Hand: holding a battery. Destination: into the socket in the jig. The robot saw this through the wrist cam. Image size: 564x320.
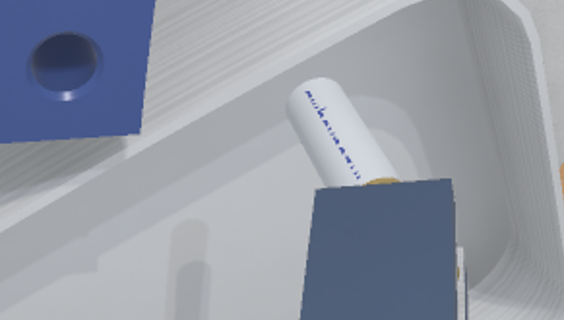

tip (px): x=314, y=102
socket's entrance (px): x=65, y=66
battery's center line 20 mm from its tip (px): x=358, y=176
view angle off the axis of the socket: 32.8 deg
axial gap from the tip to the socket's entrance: 10.0 mm
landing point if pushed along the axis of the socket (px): x=293, y=70
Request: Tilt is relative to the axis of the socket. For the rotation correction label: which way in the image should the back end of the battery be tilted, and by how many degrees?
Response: Right, 2.3°
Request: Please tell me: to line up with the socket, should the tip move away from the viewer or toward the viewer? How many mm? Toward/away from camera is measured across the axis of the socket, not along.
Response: toward, 21.8 mm
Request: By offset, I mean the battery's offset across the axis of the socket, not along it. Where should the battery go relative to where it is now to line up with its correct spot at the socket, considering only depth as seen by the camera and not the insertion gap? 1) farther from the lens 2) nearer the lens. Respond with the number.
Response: 2
